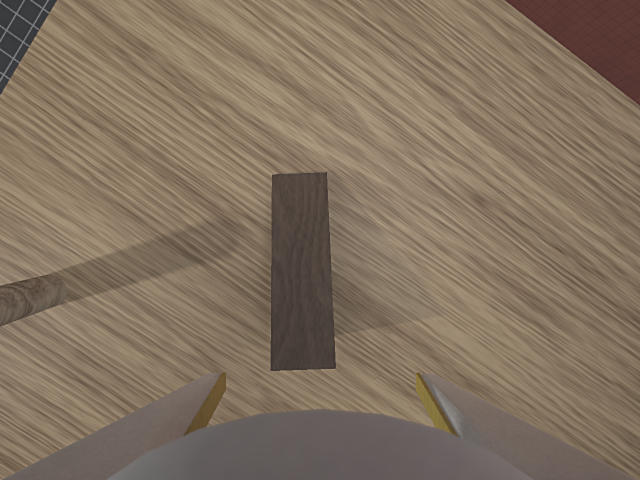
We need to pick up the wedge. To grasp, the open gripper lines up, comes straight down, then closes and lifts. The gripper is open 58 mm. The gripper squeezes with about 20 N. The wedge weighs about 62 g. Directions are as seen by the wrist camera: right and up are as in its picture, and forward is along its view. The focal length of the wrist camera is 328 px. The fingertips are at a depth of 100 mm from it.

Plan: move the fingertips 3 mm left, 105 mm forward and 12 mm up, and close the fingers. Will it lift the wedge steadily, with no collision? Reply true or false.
true

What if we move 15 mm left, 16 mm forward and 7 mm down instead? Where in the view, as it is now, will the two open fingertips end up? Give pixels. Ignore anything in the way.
[197, 382] and [360, 382]

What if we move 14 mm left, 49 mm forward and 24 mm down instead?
[225, 387] and [352, 387]

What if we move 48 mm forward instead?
[256, 335] and [384, 335]

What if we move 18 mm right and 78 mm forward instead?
[300, 319] and [406, 319]

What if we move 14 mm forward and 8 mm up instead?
[238, 342] and [404, 342]

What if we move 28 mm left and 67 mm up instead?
[135, 161] and [324, 161]

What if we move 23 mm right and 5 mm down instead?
[300, 395] and [490, 395]

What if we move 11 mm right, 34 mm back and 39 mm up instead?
[233, 261] and [521, 261]
